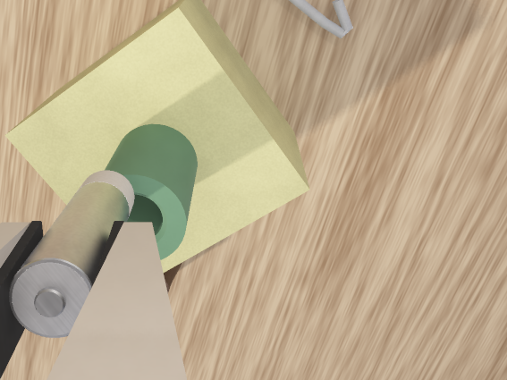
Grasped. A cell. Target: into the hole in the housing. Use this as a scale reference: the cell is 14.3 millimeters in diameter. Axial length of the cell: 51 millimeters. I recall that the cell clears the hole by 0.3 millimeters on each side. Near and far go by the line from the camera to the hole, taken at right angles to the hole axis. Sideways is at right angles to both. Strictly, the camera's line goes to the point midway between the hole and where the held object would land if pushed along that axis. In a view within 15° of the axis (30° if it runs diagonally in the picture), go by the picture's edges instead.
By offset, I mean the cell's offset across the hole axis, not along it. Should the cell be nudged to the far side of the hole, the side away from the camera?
Yes
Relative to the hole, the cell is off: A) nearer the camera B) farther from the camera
A
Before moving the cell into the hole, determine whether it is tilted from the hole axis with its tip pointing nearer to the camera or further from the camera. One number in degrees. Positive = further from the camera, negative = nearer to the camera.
+11
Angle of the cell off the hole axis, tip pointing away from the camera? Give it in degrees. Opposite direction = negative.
+11
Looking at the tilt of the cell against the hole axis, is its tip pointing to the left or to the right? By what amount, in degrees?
0°
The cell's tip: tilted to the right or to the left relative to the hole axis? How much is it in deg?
0°
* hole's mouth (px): (135, 221)
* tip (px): (107, 196)
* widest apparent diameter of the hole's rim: 54 px
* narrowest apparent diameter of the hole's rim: 46 px
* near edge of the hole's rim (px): (144, 199)
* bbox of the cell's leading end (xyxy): [80, 169, 134, 221]
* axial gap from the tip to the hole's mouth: 2.9 mm
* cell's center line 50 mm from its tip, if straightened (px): (32, 344)
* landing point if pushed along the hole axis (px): (110, 190)
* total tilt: 11°
